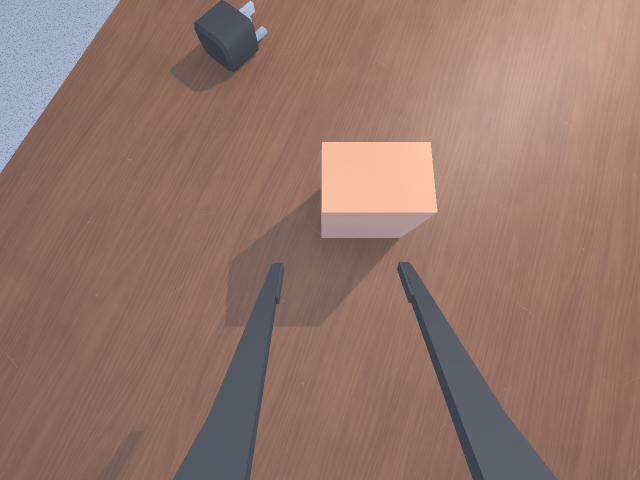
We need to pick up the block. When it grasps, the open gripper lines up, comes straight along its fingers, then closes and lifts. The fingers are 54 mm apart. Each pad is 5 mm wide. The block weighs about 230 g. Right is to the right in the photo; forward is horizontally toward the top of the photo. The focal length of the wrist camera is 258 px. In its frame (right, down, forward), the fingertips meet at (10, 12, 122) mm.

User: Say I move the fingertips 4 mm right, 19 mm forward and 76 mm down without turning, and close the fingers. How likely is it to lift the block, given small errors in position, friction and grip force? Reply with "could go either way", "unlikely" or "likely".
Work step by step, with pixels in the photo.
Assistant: Open fingertips: (303, 251) and (372, 251)
Their height above the table: 28 mm
Way in: clear.
Between the pads: nothing. They close 19 mm short of it.
Answer: unlikely

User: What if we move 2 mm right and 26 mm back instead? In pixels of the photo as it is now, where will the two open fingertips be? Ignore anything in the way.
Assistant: (287, 324) and (406, 323)

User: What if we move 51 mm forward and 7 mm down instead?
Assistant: (288, 173) and (387, 172)
